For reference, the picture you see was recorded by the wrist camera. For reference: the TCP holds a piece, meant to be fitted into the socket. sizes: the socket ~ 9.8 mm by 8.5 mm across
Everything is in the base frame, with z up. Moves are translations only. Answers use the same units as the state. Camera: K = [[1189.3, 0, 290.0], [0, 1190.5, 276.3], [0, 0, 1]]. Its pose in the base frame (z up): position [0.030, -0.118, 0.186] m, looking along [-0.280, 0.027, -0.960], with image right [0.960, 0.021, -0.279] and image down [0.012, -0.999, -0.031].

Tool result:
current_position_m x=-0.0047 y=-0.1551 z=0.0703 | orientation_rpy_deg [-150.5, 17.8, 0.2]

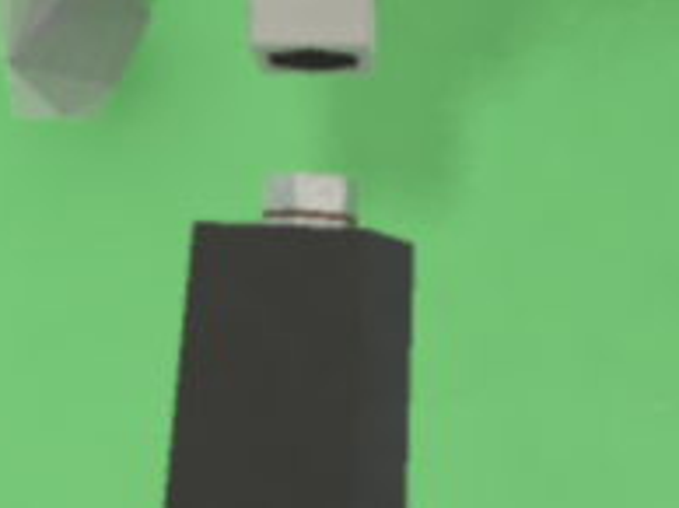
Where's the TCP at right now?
x=-0.0047 y=-0.1551 z=0.0703
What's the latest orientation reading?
[-150.5, 17.8, 0.2]
